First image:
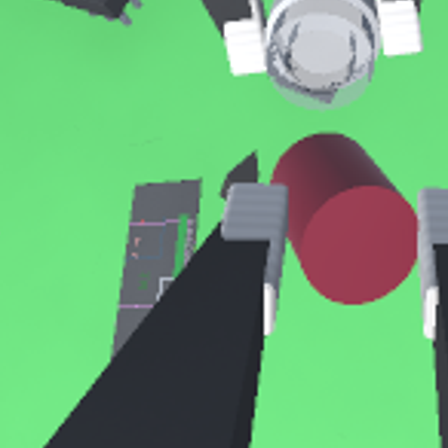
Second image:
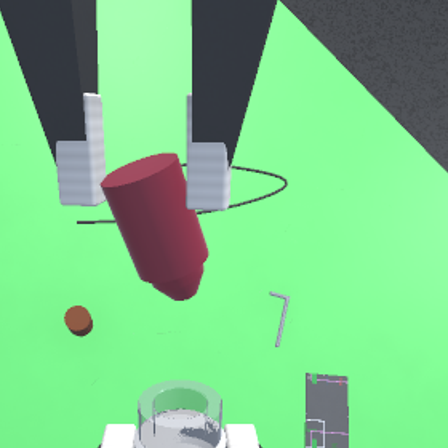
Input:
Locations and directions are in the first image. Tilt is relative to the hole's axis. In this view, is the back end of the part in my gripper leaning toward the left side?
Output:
No

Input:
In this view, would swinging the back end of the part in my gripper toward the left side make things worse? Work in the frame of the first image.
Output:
No

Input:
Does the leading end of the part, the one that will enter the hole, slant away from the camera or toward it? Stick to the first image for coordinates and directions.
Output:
away

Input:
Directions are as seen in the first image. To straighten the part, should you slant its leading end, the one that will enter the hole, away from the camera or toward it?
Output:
toward

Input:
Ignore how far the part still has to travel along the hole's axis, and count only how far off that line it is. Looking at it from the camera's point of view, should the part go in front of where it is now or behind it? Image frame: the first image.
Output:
front
